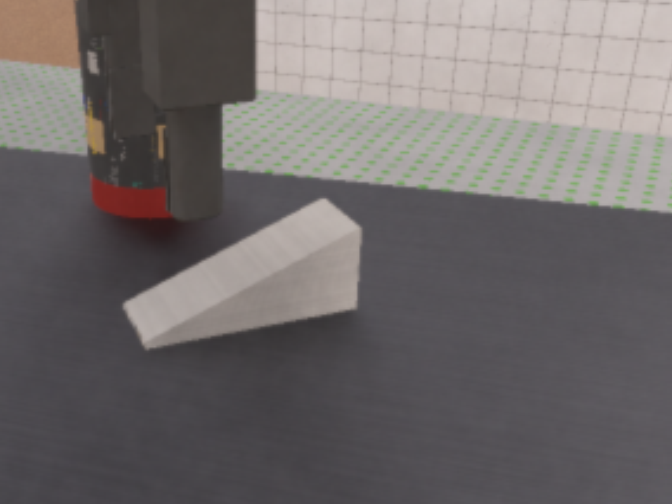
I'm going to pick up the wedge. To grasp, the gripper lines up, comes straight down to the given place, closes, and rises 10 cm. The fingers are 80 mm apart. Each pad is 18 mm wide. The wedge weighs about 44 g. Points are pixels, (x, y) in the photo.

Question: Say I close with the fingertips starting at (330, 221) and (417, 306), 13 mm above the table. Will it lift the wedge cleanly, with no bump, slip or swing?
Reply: No
